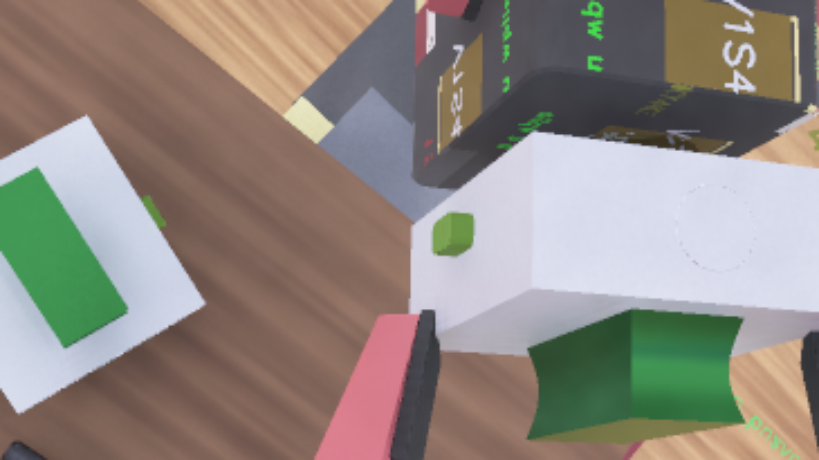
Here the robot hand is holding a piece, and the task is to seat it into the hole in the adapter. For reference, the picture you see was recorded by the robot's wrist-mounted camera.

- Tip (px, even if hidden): [627, 160]
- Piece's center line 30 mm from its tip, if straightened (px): [627, 379]
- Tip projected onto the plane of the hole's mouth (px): [626, 117]
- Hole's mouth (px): [625, 155]
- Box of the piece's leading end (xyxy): [575, 145, 678, 175]
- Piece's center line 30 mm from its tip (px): [627, 379]
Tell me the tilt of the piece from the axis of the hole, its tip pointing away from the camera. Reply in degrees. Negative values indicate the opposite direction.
0.0
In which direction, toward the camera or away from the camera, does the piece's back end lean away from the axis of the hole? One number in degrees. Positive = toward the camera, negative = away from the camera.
0.0
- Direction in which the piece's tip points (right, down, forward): [0.00, -0.99, 0.16]
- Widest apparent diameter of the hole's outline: 145 px
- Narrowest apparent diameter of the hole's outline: 42 px
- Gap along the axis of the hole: 6.2 mm
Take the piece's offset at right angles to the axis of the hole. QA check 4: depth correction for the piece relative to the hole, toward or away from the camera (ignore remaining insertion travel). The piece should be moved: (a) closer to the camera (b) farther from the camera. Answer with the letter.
b
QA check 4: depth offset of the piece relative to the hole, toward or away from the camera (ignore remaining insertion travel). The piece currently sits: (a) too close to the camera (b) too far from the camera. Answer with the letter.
a
